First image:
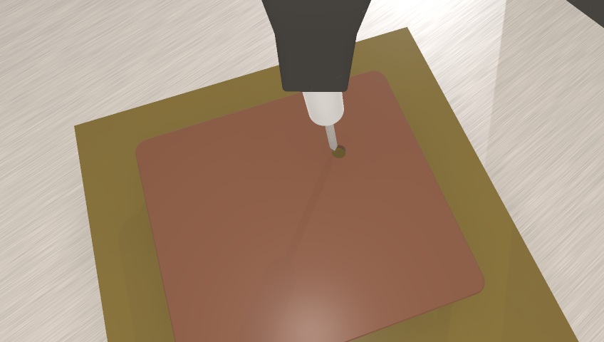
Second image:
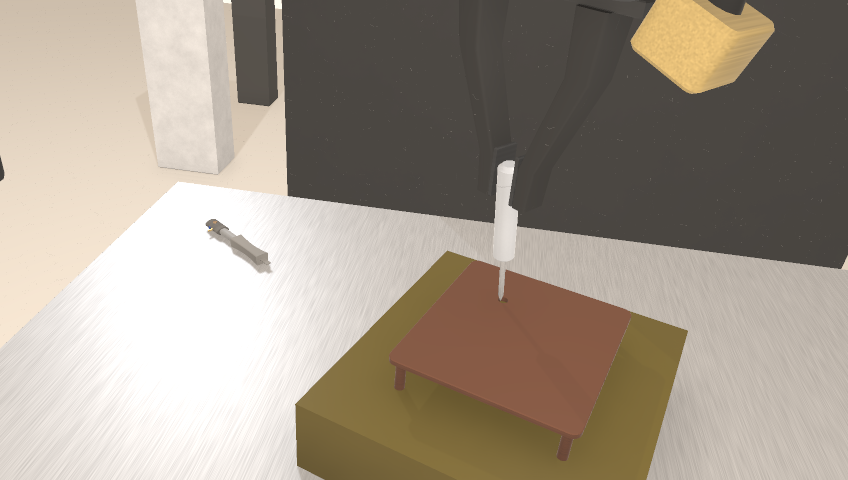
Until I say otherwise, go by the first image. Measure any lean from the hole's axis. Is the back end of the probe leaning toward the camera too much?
Yes
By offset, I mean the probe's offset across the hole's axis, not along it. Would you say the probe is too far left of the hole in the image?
Yes
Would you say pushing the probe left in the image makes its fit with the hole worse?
Yes
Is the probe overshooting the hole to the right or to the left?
left
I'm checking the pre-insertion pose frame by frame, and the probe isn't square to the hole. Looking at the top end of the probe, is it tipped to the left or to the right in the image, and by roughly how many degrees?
To the left, about 8°
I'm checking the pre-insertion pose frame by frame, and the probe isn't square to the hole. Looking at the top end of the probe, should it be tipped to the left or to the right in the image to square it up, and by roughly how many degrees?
To the right, about 8°
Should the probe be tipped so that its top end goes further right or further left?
right
